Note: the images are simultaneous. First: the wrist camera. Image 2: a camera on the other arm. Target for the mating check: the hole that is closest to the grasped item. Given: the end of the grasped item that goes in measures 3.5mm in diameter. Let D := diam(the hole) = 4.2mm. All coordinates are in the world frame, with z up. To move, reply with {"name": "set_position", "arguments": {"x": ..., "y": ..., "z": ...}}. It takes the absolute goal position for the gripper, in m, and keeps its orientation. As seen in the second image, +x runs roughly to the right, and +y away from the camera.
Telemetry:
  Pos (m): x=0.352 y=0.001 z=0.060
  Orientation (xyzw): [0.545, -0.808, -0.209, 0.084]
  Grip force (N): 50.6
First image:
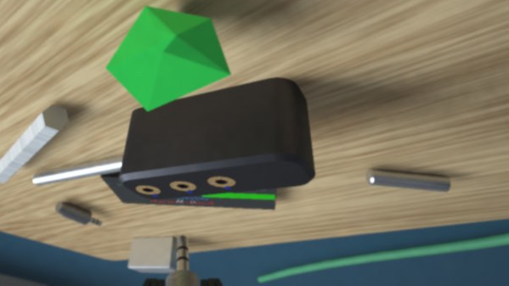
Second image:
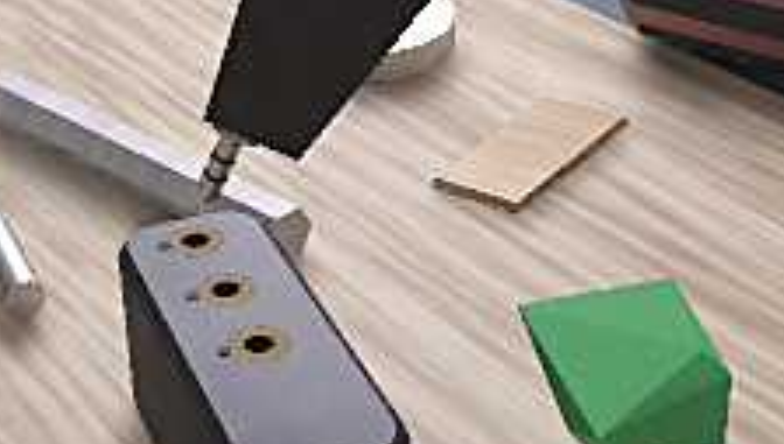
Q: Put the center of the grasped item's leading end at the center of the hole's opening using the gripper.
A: {"name": "set_position", "arguments": {"x": 0.354, "y": 0.002, "z": 0.044}}

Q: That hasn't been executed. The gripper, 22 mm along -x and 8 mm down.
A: {"name": "set_position", "arguments": {"x": 0.330, "y": 0.001, "z": 0.052}}

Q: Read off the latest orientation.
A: [0.545, -0.808, -0.209, 0.084]
